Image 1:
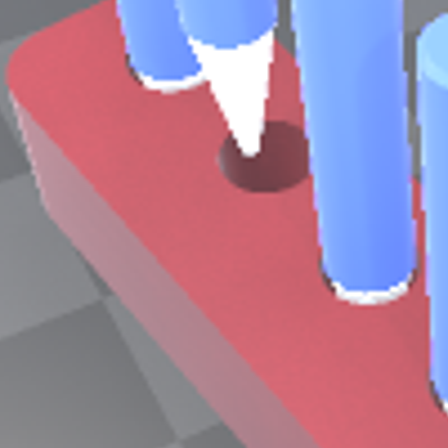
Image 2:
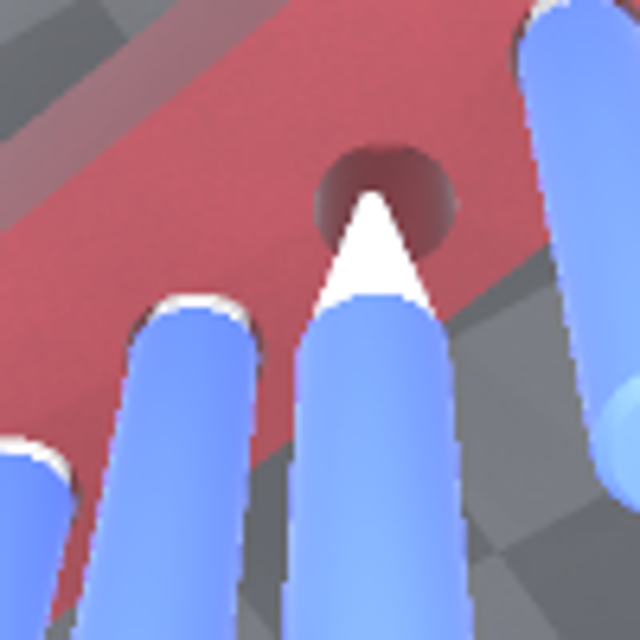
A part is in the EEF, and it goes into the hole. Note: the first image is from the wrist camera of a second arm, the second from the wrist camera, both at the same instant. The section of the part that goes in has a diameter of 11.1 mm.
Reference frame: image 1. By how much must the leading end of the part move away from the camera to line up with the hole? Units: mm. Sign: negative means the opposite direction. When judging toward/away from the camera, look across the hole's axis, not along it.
+0.8
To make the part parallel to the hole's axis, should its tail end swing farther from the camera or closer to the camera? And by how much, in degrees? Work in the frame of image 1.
0 deg
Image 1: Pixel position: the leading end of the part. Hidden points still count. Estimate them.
(250, 149)
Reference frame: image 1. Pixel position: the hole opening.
(267, 156)
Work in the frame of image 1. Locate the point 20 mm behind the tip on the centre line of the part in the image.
(232, 41)
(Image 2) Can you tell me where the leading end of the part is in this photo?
(371, 203)
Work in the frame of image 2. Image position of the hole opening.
(385, 207)
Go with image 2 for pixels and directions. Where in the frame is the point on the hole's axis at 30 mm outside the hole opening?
(390, 399)
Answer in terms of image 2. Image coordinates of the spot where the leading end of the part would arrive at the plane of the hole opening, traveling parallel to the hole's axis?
(371, 189)
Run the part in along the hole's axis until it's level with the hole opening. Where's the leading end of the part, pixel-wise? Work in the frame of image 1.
(252, 162)
